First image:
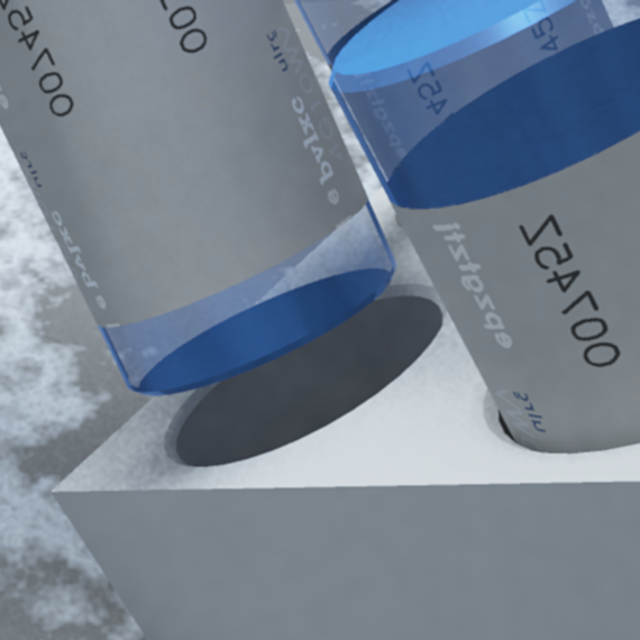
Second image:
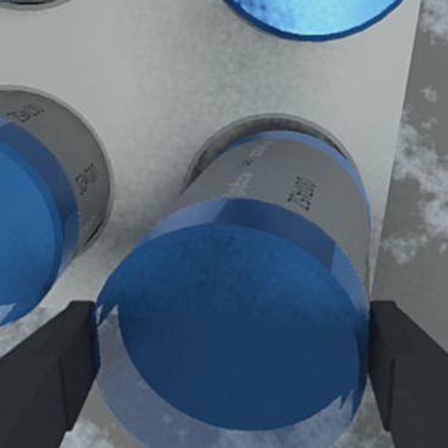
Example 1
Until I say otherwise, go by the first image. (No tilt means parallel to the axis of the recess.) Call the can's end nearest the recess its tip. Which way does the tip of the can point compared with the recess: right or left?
Left
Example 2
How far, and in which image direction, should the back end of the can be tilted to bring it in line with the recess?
4.9° to the left
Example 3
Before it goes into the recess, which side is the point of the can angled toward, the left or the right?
It's angled toward the left.
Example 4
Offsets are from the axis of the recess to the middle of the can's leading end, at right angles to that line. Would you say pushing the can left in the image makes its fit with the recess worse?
Yes
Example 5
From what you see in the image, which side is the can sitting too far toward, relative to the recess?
The left
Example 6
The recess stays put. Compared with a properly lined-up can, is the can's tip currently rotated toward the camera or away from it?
The tip is rotated 5.9° toward the camera.
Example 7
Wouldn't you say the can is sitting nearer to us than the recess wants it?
Yes
